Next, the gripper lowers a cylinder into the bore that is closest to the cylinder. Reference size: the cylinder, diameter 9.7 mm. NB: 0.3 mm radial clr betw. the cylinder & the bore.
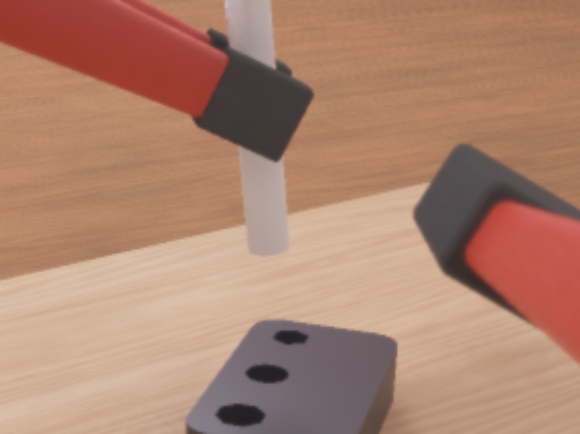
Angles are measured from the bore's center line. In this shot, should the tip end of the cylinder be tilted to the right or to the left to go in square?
It should be tilted to the left.
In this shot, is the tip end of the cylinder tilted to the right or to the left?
It's tilted to the right.
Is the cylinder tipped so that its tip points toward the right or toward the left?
Its tip points toward the right.
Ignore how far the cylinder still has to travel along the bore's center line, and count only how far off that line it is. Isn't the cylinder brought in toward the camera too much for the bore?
No
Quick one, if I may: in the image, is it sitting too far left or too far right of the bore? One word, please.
left
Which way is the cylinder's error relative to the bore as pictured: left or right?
Left
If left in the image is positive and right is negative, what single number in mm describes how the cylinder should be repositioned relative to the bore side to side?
-1 mm
